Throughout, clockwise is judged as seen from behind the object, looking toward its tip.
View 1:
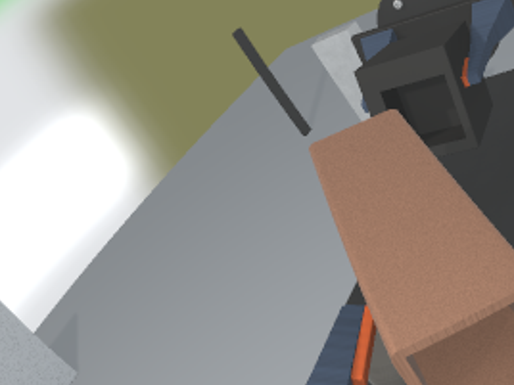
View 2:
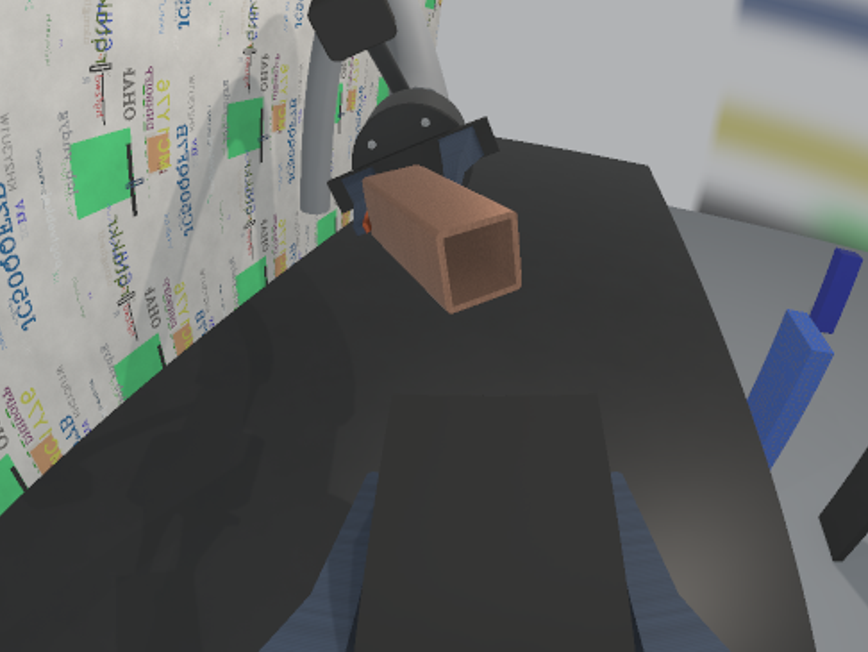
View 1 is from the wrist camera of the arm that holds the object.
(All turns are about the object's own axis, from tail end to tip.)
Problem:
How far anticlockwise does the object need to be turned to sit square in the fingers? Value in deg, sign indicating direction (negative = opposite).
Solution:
-17

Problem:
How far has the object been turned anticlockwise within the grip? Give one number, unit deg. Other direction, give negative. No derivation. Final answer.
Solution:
17
